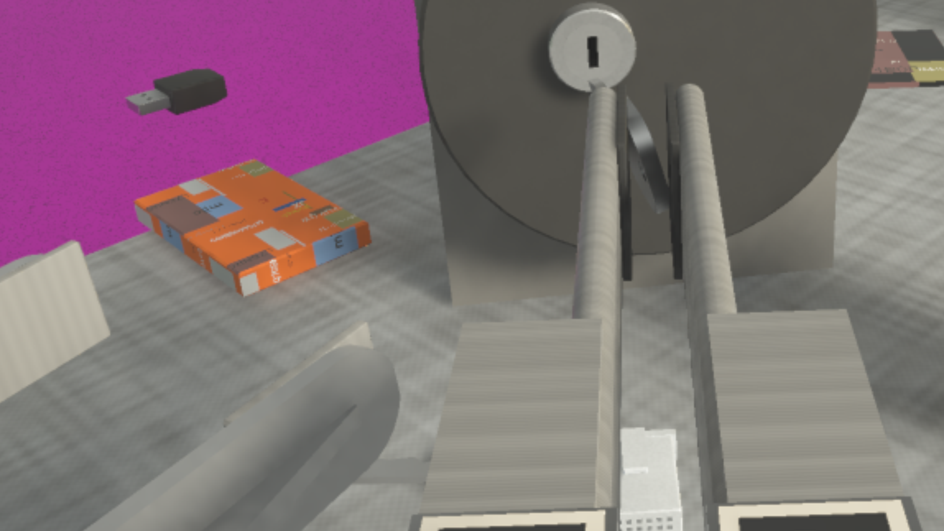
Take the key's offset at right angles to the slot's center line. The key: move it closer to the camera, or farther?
Farther
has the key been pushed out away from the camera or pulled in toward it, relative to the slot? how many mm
pulled in toward the camera, 2 mm
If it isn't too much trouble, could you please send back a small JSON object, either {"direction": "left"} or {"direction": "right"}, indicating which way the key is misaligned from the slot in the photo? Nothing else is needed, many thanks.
{"direction": "left"}
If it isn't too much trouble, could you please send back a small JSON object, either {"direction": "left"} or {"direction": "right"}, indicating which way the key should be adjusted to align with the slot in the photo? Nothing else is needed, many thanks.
{"direction": "right"}
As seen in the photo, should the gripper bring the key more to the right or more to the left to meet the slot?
It should bring it more to the right.
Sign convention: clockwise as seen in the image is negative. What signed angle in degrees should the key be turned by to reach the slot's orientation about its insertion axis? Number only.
-14.5
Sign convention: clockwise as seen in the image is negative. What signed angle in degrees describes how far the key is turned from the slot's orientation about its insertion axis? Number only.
14.5
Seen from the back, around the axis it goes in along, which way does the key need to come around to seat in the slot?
Clockwise
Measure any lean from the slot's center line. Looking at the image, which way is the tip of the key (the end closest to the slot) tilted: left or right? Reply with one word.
left
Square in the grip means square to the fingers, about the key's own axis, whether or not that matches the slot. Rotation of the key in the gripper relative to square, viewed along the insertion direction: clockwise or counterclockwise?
Counterclockwise
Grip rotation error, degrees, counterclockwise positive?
+14.5°
